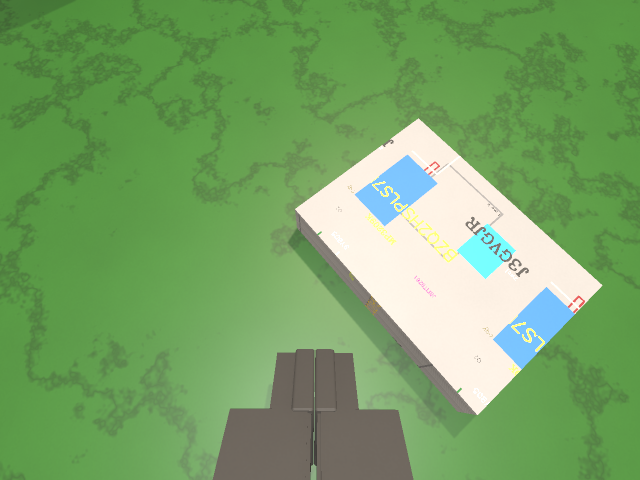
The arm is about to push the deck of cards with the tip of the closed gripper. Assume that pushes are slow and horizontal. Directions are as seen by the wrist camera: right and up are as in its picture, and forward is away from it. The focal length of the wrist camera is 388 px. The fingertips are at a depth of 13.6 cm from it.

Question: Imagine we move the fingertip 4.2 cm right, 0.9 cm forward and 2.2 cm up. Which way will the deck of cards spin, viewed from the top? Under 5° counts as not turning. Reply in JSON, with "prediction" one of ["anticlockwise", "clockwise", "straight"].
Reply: {"prediction": "anticlockwise"}

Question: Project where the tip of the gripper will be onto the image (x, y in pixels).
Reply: (428, 309)

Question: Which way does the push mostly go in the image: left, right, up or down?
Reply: right
